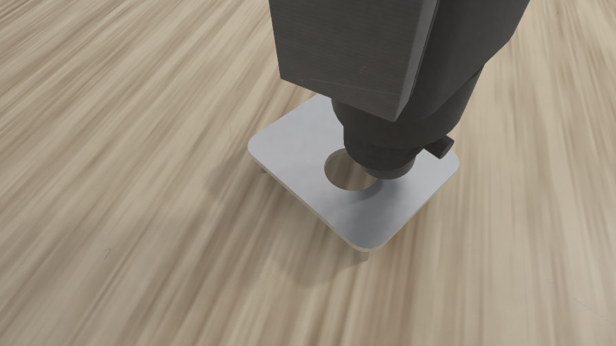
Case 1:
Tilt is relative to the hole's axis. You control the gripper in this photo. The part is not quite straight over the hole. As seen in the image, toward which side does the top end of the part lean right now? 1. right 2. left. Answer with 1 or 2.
2
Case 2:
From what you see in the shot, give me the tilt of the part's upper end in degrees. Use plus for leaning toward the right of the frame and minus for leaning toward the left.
-2°
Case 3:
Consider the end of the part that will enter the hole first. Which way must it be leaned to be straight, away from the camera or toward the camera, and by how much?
Toward the camera, 9°
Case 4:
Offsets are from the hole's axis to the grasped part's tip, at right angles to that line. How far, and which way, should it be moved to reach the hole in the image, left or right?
11.2 mm left
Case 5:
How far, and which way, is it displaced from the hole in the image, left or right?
11.2 mm right
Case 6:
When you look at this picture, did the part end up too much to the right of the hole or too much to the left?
right
